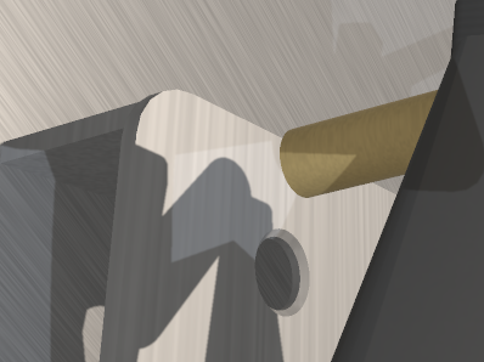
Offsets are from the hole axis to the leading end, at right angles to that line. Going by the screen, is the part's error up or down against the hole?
The error is up on the screen.

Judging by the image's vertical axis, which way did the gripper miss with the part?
Up

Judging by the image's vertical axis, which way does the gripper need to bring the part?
Down

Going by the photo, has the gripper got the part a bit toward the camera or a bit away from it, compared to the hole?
A bit toward the camera, 5 mm.

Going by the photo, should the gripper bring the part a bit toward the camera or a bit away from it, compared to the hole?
A bit away from the camera, 5 mm.

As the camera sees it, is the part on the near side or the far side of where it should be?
the near side
